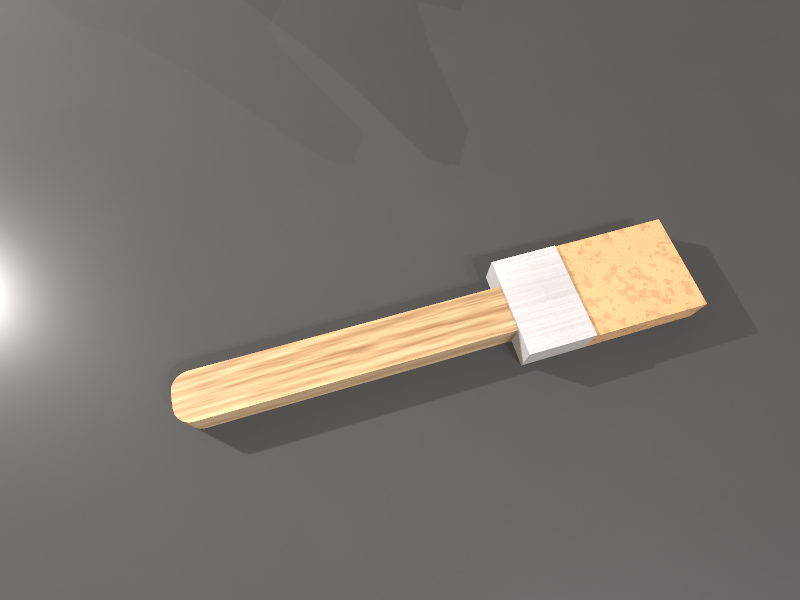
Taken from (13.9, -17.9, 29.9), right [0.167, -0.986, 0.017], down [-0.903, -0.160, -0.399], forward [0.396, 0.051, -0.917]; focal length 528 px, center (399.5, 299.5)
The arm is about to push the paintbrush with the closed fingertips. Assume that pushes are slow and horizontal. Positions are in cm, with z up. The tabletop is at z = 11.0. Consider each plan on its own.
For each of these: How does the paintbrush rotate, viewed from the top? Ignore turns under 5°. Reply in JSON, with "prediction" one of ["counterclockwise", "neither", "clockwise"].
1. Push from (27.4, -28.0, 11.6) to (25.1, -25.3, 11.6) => {"prediction": "neither"}
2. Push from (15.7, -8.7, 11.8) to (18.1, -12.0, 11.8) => {"prediction": "neither"}
